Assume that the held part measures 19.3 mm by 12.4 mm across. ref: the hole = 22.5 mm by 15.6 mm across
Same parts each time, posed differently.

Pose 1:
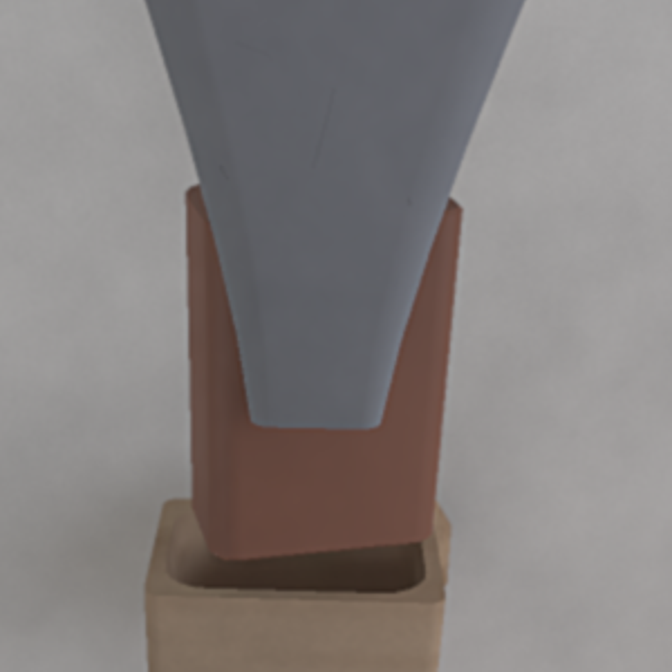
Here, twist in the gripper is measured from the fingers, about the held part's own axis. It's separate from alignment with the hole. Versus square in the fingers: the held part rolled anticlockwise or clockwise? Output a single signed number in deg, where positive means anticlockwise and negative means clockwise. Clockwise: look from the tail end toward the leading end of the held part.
14
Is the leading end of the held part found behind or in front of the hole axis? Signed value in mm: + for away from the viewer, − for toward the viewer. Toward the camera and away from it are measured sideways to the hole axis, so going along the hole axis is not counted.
-1.7
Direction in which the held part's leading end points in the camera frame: [0.00, 0.84, 0.55]

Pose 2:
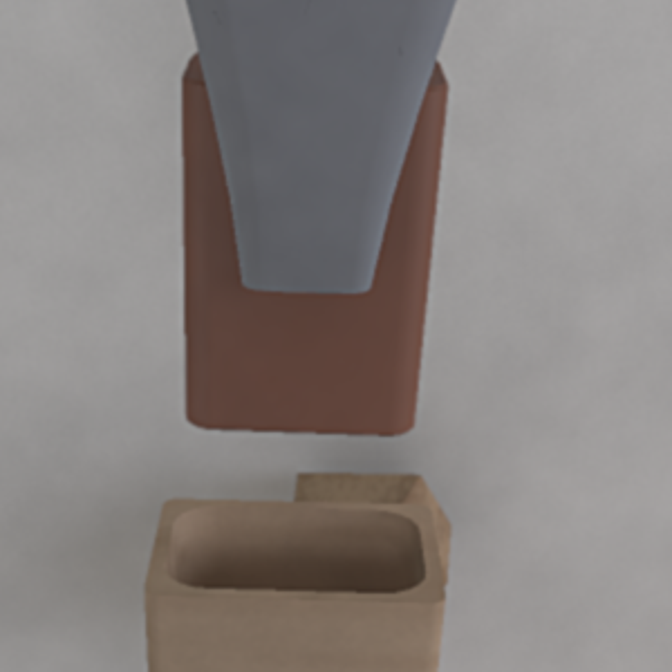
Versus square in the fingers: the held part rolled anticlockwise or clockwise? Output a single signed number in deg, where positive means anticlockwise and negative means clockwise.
0
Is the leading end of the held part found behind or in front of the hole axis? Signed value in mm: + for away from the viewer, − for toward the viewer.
4.3
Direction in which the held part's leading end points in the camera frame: [-0.02, 0.82, 0.58]

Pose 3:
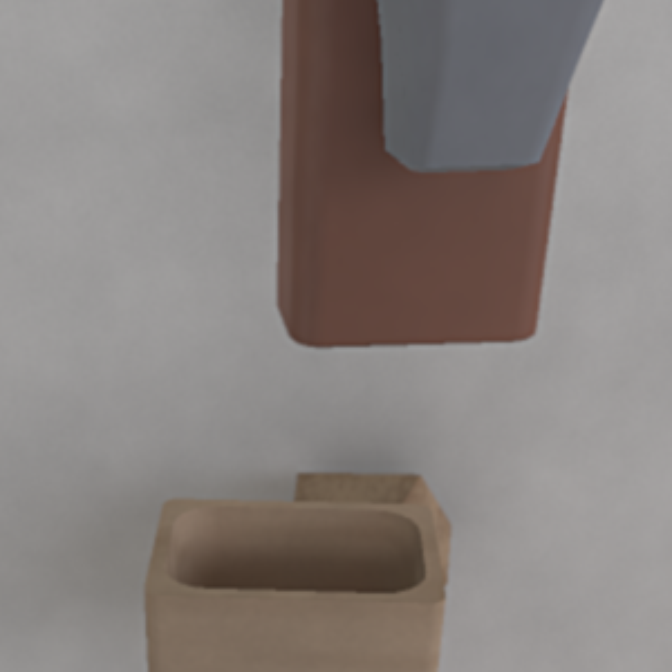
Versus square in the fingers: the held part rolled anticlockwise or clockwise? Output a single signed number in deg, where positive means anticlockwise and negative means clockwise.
-5
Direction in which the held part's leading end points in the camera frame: [-0.01, 0.84, 0.55]

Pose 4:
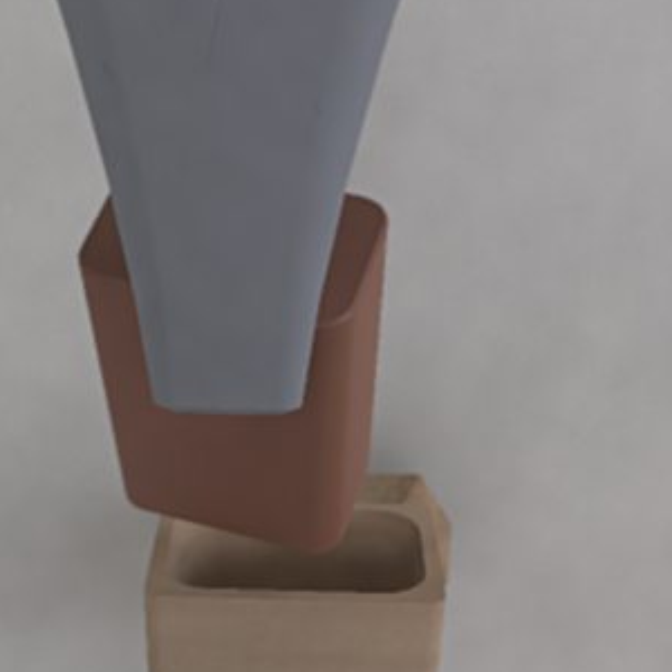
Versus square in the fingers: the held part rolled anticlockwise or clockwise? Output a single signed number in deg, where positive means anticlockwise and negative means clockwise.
-17
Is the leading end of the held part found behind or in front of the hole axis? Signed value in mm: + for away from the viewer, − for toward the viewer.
-0.2
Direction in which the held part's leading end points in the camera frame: [0.04, 0.47, 0.88]

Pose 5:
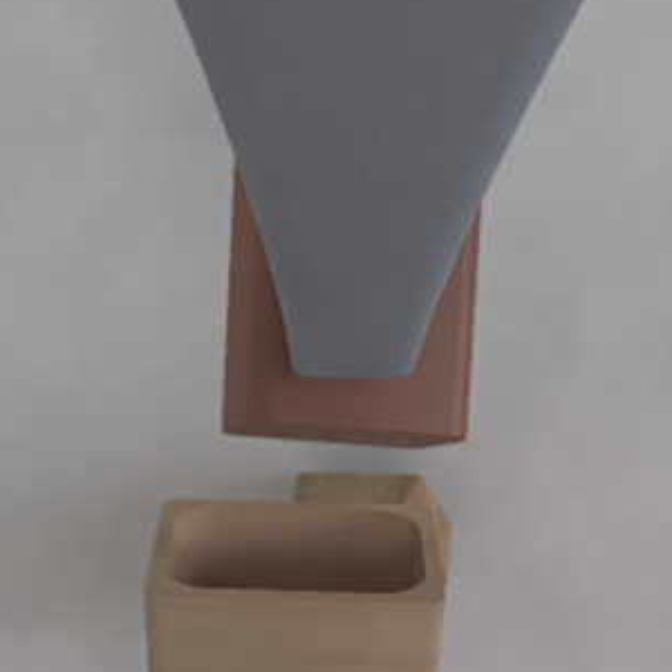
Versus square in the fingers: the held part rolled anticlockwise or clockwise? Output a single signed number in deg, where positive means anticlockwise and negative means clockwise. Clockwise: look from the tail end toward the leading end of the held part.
16
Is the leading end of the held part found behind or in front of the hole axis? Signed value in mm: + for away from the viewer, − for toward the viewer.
1.5
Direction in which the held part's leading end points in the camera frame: [-0.05, 1.00, 0.08]
